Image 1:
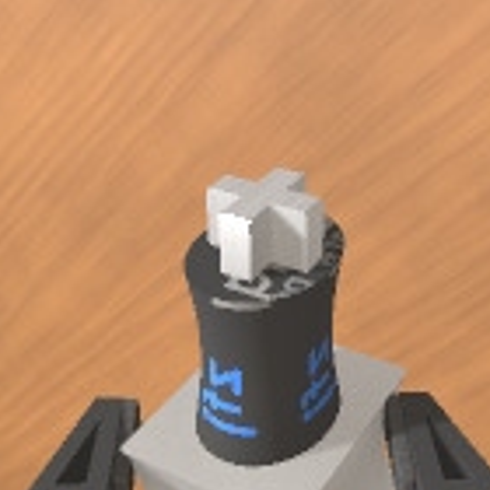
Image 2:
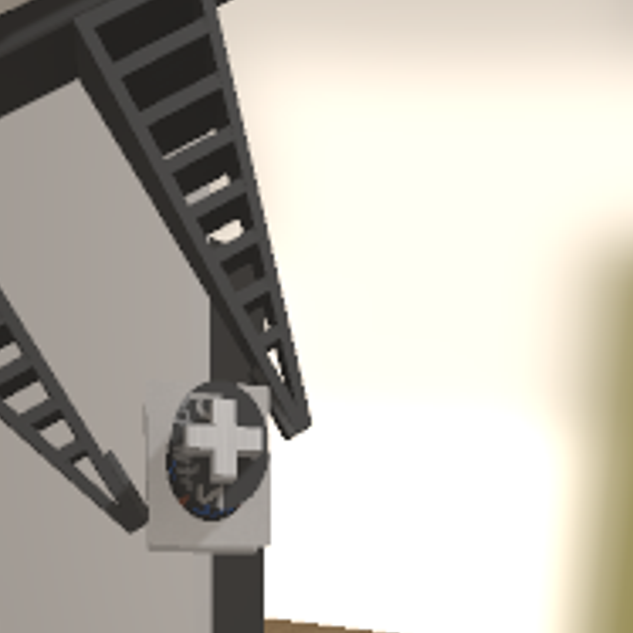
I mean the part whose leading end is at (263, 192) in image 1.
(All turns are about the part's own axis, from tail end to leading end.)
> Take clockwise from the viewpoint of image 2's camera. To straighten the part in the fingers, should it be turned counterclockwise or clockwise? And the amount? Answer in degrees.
Counterclockwise, 31 degrees
